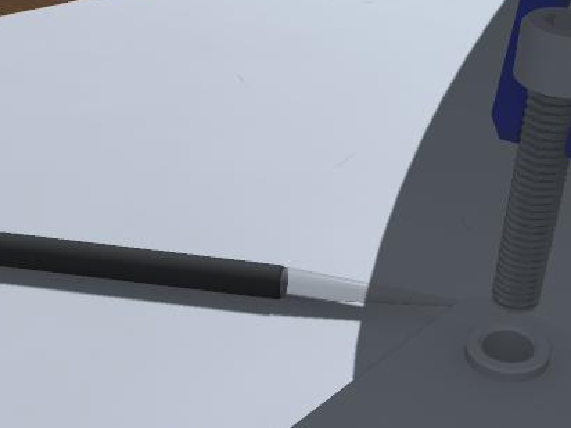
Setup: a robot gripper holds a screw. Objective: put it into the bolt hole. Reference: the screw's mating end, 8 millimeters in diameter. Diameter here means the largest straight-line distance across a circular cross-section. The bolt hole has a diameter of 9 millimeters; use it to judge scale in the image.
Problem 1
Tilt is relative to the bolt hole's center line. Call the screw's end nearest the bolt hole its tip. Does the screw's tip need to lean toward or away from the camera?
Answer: It needs to lean toward the camera.

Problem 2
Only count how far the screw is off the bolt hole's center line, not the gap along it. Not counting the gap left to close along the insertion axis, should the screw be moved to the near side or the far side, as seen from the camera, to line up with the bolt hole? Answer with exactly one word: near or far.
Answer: far

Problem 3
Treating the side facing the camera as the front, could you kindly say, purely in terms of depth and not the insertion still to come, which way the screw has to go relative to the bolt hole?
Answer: Toward the back

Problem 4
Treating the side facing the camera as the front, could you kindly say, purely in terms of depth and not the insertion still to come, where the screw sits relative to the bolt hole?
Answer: In front of it

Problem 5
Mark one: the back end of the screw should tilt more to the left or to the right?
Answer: left
